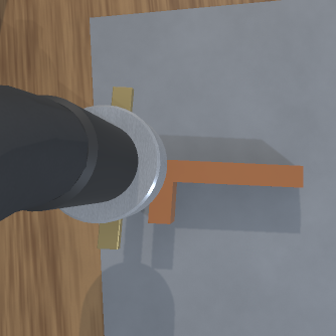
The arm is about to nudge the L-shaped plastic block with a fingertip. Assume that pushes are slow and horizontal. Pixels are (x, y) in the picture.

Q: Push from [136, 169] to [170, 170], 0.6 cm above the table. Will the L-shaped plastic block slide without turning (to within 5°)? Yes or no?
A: Yes
